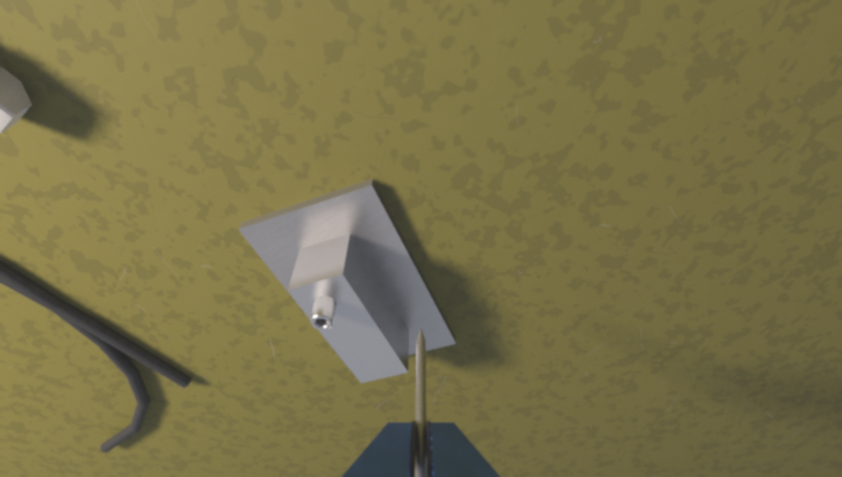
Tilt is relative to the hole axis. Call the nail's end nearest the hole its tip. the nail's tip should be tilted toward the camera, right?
no

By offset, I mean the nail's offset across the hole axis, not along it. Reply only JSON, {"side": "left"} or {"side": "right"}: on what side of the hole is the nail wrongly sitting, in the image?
{"side": "right"}

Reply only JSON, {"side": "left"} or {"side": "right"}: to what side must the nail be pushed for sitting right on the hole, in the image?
{"side": "left"}
